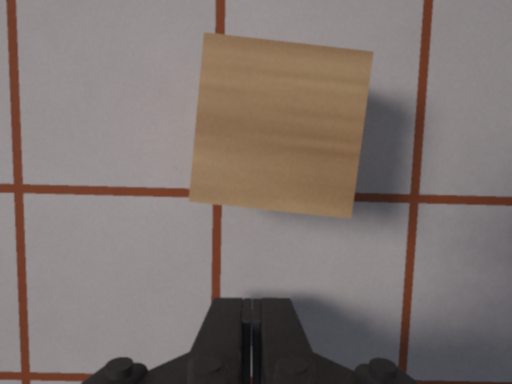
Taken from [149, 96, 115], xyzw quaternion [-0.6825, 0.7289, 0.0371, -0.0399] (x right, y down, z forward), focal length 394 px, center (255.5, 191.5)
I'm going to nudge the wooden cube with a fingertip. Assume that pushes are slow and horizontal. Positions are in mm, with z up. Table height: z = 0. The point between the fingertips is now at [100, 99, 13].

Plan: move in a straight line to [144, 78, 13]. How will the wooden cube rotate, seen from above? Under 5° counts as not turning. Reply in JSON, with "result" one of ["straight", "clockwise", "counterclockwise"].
{"result": "counterclockwise"}
